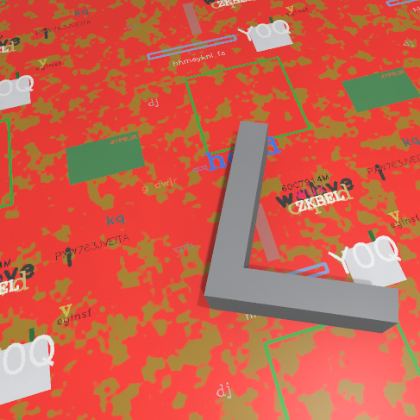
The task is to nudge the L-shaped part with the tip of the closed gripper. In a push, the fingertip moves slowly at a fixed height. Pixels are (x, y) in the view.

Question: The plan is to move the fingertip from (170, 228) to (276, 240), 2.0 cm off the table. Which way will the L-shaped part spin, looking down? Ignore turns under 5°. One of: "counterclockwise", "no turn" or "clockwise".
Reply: no turn
